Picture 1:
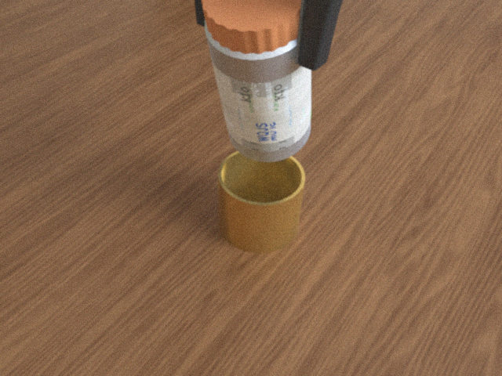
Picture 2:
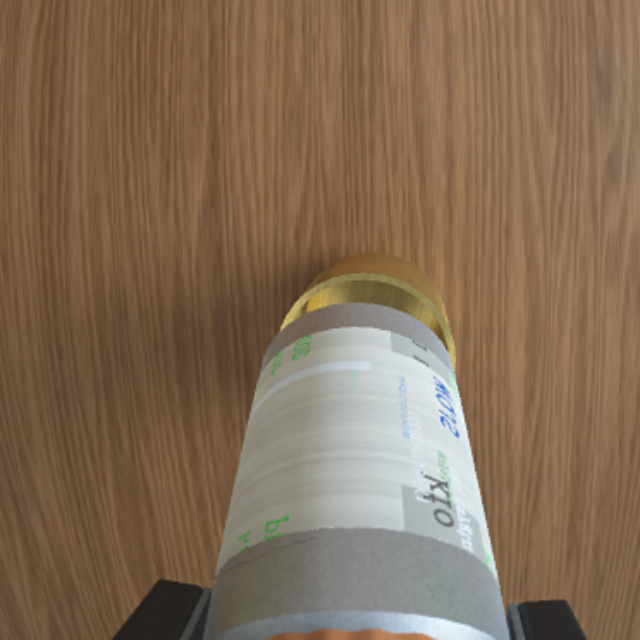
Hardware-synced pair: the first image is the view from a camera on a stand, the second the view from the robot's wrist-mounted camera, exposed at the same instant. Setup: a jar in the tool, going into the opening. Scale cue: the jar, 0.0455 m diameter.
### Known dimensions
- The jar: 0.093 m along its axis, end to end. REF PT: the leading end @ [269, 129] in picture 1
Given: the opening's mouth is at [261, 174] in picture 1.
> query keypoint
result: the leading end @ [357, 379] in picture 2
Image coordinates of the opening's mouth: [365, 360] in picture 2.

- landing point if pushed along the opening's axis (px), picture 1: [266, 170]

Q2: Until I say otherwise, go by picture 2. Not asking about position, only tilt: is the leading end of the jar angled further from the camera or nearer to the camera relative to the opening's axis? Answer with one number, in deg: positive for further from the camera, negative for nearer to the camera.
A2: -17

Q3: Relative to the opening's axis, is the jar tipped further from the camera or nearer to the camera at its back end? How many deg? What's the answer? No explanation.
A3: 17 degrees further
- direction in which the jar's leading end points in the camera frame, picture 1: [0.10, 0.50, 0.86]
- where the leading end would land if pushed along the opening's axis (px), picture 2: [365, 345]

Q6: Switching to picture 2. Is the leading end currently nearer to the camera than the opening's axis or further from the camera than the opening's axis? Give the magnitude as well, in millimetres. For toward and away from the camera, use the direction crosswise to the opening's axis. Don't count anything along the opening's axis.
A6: 4.6 mm nearer

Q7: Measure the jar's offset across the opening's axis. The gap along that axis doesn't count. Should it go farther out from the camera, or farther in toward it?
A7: Farther out from the camera, 4.6 mm.
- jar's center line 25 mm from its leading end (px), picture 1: [266, 100]
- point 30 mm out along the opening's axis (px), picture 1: [264, 133]
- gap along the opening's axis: 30.2 mm
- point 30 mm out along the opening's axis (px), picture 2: [357, 397]
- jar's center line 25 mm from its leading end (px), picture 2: [356, 451]
